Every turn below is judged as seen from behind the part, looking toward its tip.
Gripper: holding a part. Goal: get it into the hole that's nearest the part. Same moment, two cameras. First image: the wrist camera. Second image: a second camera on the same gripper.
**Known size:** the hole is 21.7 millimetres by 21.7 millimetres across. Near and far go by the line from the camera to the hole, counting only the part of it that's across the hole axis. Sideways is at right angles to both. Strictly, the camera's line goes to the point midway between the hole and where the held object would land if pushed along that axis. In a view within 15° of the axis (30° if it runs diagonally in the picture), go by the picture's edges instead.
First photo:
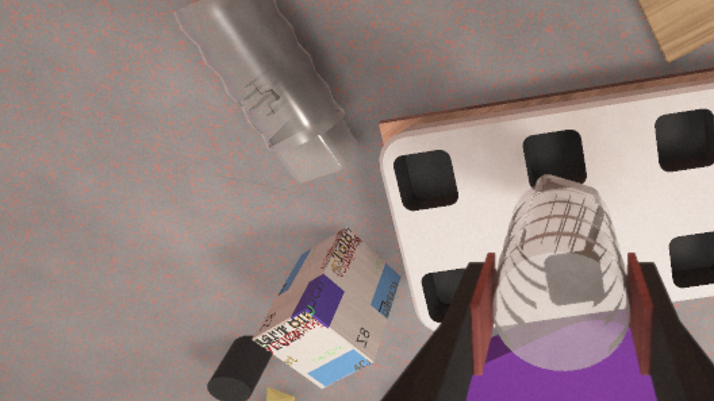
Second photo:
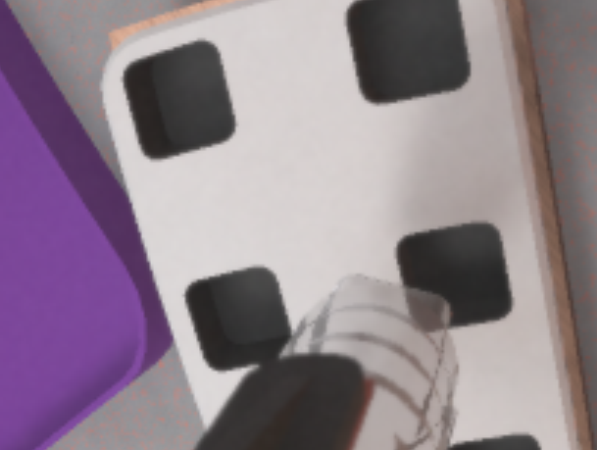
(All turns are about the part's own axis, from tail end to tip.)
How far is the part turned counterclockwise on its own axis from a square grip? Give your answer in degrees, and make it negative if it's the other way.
-17
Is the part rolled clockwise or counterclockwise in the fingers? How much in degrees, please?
Clockwise, 17°
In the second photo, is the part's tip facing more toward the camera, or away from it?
Away
